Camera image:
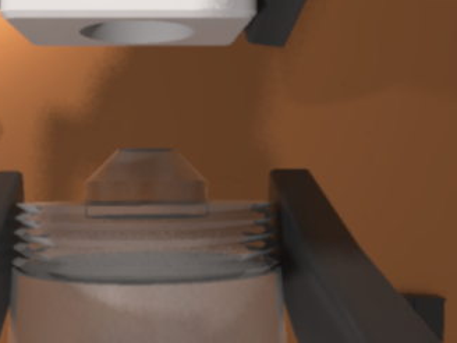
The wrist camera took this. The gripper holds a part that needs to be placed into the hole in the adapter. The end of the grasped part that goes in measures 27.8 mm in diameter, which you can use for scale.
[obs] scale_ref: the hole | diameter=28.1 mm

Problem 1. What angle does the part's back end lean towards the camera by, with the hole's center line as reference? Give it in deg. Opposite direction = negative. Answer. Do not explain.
4

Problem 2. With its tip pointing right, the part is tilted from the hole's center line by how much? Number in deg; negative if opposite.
0
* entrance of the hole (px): (137, 32)
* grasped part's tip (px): (146, 150)
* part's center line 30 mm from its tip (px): (147, 291)
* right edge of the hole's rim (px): (194, 32)
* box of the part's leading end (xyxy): [116, 148, 175, 152]
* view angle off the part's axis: 86°
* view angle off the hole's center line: 79°

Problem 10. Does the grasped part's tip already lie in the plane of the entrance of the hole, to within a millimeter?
no
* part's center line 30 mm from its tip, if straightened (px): (146, 289)
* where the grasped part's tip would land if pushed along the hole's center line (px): (145, 32)
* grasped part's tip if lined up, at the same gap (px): (137, 150)
